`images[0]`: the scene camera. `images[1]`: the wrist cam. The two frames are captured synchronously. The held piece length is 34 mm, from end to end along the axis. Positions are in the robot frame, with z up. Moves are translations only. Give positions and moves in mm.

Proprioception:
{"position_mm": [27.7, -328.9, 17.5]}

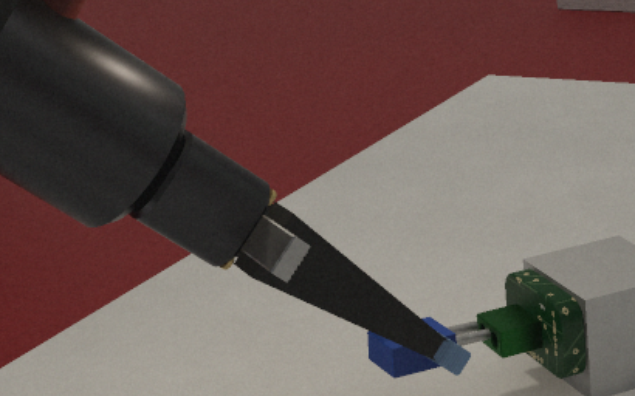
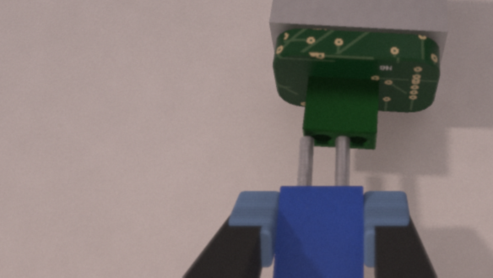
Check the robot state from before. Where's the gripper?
[27.7, -328.9, 17.5]
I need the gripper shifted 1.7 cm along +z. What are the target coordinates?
[27.7, -328.9, 34.5]
